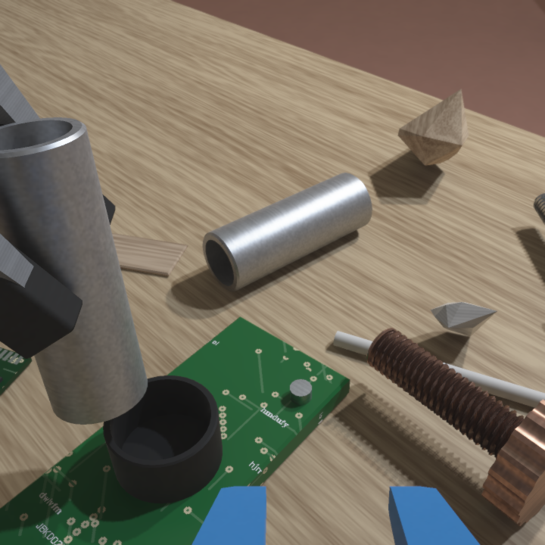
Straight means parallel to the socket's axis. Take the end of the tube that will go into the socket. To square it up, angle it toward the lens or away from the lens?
Away from the lens
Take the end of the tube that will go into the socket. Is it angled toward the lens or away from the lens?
Toward the lens
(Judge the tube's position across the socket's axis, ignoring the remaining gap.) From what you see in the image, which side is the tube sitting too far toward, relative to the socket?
The left
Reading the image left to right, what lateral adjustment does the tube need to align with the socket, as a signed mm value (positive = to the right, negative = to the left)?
+11.3 mm
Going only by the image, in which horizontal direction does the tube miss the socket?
Leftward
